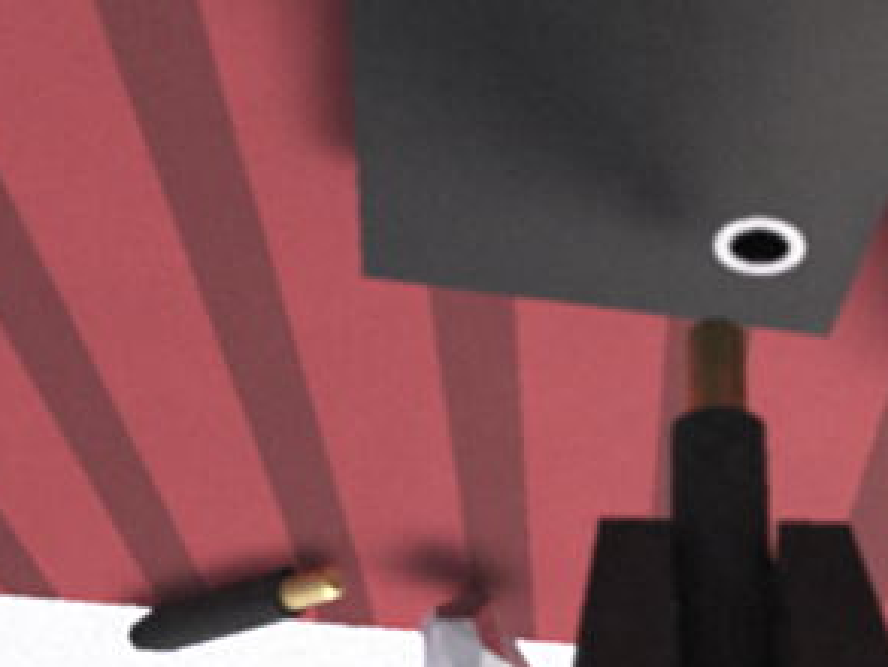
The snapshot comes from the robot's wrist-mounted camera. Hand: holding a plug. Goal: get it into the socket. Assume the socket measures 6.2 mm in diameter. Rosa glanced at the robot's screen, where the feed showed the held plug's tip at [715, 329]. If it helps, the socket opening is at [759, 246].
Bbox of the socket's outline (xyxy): [727, 227, 791, 265]
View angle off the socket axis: 53.1°
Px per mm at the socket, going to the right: 10.4
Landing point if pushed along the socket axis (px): [719, 245]

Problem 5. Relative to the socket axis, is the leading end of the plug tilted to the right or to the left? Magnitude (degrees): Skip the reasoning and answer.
3.7° left

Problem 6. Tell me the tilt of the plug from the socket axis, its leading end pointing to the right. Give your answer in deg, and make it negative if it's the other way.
-3.7

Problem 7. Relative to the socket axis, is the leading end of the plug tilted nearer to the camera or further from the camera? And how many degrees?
0.4° further

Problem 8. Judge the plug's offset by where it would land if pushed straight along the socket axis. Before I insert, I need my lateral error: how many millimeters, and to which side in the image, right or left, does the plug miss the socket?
3.9 mm, left

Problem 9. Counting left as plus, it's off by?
3.9 mm
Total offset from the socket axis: 3.9 mm
